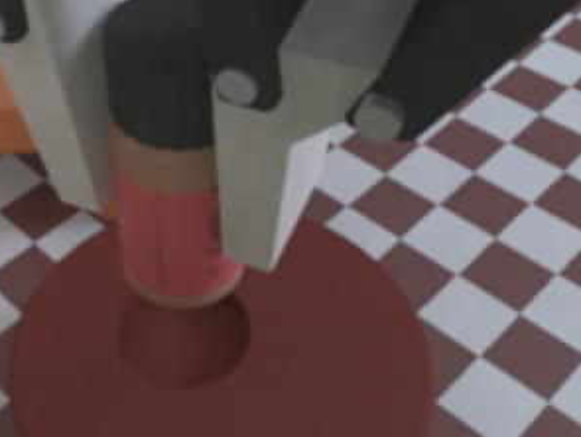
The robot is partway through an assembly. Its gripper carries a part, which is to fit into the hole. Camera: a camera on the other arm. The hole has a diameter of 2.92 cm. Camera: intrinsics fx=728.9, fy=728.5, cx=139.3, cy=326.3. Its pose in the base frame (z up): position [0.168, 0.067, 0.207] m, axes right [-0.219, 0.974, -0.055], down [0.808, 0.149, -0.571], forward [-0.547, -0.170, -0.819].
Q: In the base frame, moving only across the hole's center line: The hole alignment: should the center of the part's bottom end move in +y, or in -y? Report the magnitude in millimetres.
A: -y, 1 mm
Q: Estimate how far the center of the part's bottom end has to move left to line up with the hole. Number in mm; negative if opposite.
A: 0
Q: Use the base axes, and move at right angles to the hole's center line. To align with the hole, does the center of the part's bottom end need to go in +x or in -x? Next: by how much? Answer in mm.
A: -x, 1 mm
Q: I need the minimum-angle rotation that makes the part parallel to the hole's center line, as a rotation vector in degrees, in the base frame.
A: [0, 0, 0]
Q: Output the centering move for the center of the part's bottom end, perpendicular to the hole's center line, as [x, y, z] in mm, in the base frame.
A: [-1.0, -0.5, 0.0]
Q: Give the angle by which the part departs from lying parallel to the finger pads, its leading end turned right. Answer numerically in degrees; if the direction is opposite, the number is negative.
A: -1
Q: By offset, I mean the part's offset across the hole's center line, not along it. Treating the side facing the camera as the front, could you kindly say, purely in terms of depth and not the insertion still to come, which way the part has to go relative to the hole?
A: Toward the back
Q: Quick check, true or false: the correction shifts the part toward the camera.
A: False
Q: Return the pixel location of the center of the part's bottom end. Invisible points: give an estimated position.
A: [183, 266]
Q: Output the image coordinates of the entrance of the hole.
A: [182, 329]
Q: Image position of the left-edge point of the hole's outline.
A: [114, 329]
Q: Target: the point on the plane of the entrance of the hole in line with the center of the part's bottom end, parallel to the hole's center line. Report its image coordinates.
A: [183, 333]
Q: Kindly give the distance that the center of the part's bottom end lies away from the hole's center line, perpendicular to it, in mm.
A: 1 mm
